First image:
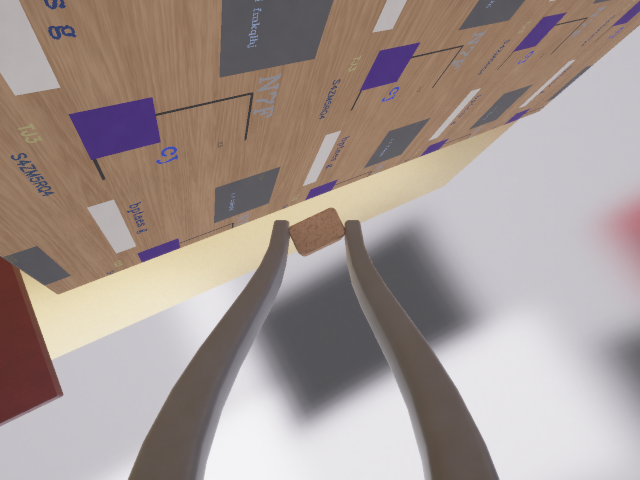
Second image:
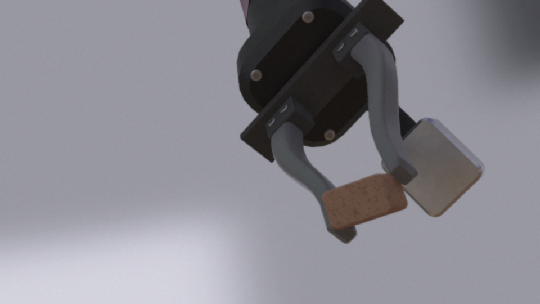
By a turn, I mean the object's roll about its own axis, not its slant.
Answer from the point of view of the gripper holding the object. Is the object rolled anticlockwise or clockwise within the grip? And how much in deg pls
25° anticlockwise
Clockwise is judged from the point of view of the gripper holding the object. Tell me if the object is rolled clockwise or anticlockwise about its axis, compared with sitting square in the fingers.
anticlockwise
